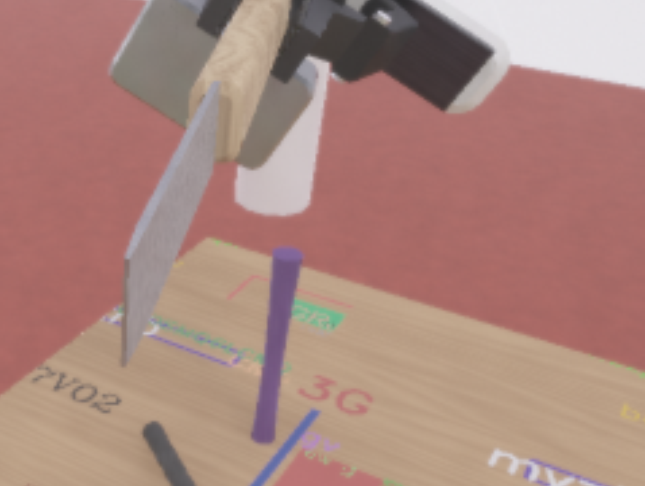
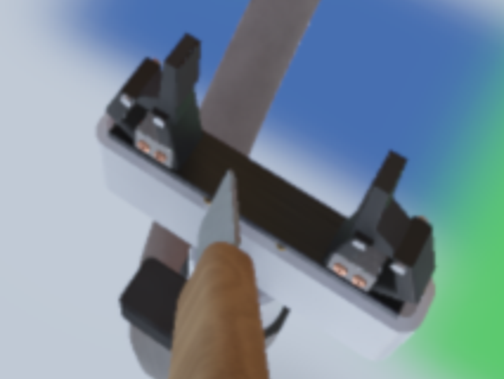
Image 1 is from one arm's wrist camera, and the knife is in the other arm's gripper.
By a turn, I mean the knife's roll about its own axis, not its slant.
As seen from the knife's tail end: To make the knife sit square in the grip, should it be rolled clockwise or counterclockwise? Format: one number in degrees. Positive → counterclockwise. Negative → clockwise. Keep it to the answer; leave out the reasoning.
28
